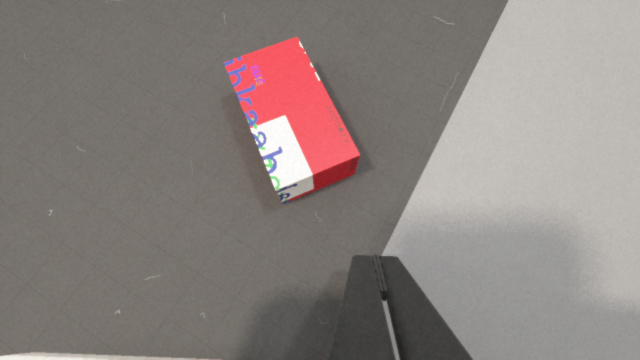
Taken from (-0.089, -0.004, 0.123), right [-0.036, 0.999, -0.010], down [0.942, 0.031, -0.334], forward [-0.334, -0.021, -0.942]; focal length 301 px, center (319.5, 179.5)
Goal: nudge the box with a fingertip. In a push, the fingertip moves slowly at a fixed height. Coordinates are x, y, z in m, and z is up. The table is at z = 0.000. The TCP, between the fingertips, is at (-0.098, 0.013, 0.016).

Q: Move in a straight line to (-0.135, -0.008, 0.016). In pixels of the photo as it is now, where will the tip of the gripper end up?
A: (316, 160)

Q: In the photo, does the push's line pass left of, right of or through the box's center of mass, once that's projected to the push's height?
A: Through it

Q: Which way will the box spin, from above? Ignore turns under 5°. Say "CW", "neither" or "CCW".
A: neither

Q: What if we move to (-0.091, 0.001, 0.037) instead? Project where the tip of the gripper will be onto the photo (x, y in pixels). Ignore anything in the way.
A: (344, 276)

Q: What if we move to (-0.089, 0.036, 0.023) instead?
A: (453, 289)
